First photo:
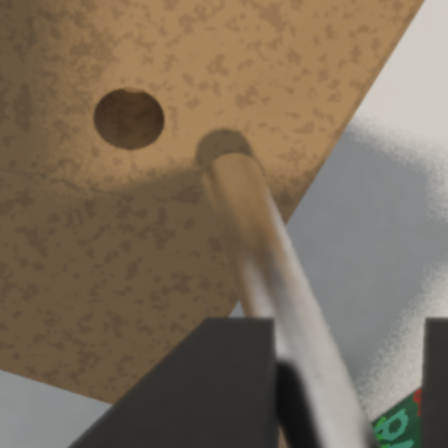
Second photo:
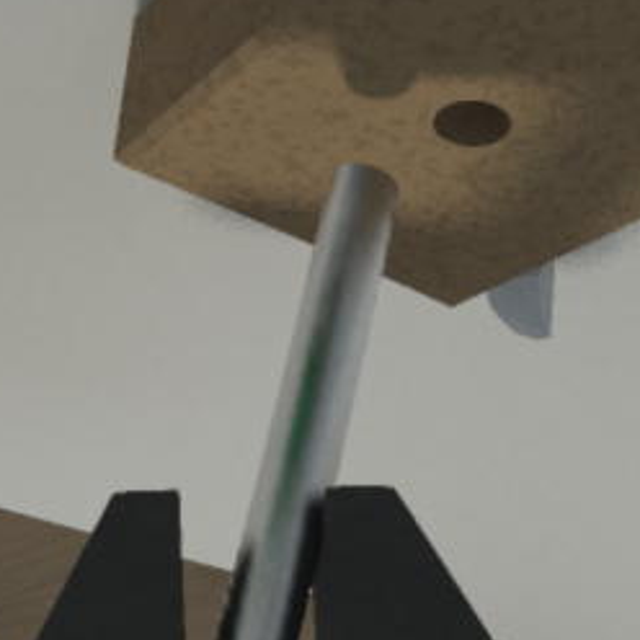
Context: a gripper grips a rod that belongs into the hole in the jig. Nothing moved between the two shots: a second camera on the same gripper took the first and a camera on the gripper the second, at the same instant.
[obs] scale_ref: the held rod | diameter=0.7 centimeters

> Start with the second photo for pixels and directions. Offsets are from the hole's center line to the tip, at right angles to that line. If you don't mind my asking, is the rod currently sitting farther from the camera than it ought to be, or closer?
closer
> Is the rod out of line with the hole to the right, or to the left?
left
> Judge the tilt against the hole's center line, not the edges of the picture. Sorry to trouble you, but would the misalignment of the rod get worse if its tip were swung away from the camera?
Yes
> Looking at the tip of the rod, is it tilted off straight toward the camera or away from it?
Away
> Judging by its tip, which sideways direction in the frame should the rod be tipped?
Left
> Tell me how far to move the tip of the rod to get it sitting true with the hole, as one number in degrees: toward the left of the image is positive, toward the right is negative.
8°
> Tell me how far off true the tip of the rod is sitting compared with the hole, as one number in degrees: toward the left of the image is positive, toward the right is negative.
-8°
